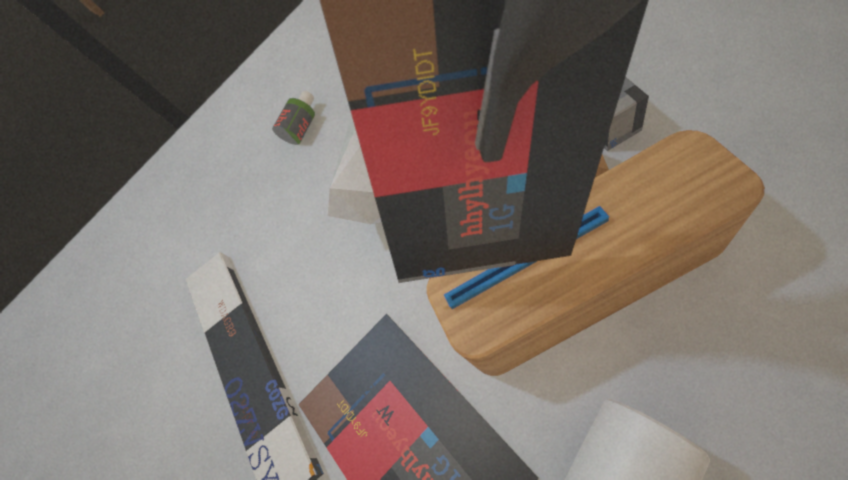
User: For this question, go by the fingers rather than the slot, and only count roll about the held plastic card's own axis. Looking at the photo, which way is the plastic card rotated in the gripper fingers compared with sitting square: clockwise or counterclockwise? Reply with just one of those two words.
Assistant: clockwise
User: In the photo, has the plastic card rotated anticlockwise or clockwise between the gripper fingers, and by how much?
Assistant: It has rotated 2° clockwise between the fingers.
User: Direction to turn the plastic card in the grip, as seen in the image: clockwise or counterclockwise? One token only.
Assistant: counterclockwise
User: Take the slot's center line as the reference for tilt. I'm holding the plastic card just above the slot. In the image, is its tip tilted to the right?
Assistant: No
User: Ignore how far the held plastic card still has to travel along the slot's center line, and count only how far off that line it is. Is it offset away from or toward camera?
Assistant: Toward
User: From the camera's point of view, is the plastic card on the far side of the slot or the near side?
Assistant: The near side
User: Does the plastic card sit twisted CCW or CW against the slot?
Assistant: It sits twisted 16° CW.
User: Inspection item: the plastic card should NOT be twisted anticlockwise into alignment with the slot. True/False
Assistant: False
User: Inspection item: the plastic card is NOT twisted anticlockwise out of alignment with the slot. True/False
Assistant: True
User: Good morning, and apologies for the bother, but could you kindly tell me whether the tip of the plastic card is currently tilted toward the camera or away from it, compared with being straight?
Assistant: Toward
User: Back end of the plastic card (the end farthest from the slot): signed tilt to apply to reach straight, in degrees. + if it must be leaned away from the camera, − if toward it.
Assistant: -8°
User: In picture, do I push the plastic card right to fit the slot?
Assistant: Yes
